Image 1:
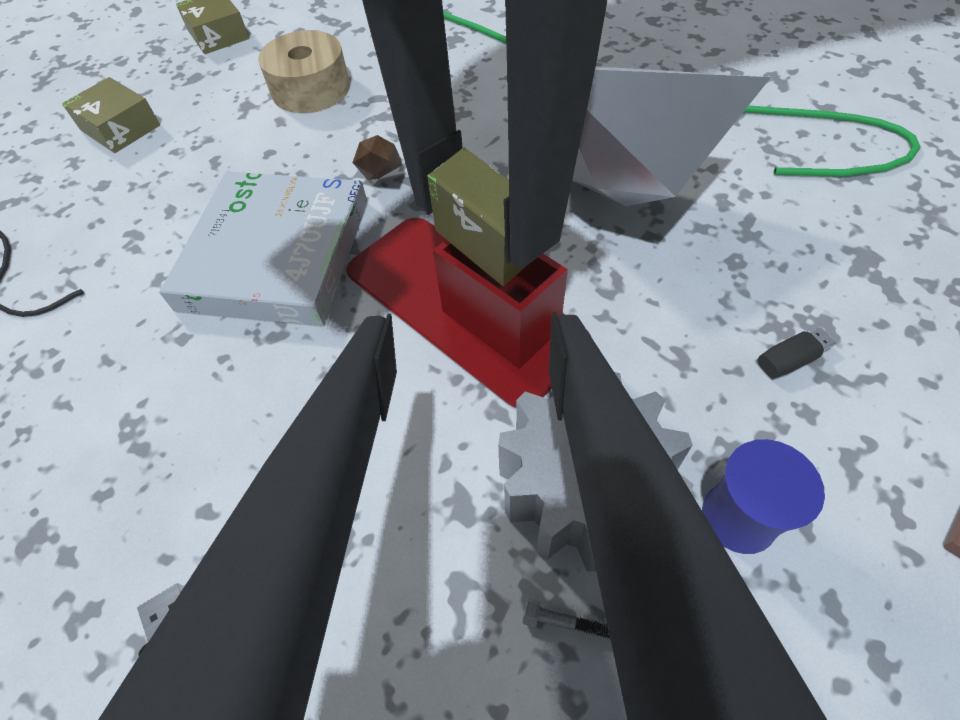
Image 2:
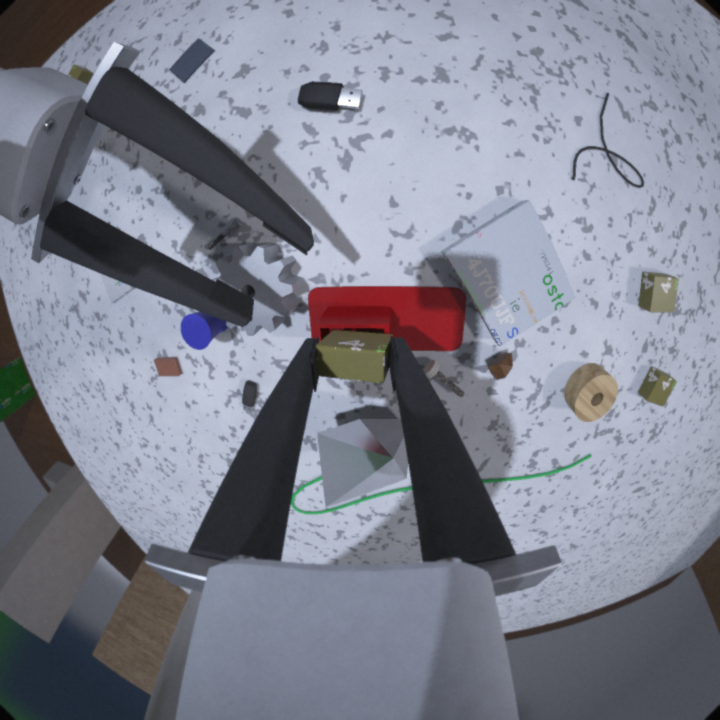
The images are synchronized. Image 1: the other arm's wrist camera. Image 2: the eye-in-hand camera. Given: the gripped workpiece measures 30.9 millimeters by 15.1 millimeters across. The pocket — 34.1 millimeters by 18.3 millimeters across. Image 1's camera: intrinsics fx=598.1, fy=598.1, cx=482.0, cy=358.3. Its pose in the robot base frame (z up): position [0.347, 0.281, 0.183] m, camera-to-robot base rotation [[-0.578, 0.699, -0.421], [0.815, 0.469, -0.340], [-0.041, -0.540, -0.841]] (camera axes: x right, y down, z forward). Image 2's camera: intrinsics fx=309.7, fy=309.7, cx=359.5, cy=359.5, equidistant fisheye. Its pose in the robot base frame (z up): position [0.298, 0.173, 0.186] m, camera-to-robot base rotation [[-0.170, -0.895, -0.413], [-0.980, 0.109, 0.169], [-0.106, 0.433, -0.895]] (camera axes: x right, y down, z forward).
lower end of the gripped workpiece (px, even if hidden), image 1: (485, 244)
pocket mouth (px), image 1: (499, 259)
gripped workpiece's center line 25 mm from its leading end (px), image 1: (483, 193)
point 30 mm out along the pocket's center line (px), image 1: (497, 187)
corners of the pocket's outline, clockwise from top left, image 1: (442, 249), (480, 219), (557, 269), (519, 303)
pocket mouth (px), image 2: (352, 344)
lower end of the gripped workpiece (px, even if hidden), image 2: (362, 345)
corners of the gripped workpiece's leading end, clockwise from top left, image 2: (334, 330), (391, 335), (390, 361), (335, 356)
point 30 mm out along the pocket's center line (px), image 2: (344, 370)
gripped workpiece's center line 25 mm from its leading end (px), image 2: (350, 363)
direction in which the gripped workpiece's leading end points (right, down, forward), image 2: [0.22, -0.34, 0.91]
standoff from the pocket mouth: 3.5 mm
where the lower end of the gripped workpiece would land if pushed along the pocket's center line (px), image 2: (363, 343)
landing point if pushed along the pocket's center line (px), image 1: (485, 251)
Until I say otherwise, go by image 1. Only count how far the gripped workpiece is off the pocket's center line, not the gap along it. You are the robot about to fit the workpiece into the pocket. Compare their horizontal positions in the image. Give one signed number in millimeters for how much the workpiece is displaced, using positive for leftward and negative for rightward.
+4.4 mm
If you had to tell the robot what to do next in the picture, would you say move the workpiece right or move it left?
I'd say move it right.
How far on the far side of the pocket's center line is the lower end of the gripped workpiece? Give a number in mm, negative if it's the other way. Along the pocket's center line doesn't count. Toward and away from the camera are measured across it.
3.6
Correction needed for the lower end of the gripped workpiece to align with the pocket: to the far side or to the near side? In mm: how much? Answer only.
near side, 3.6 mm
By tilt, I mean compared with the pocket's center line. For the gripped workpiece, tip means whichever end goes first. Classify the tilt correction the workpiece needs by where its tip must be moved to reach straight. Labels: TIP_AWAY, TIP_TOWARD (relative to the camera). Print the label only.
TIP_TOWARD
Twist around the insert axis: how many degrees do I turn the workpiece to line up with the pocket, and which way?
2°, counterclockwise
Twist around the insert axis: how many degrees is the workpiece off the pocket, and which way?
2°, clockwise
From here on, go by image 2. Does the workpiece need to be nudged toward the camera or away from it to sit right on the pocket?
Away from it
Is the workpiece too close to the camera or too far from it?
Too close
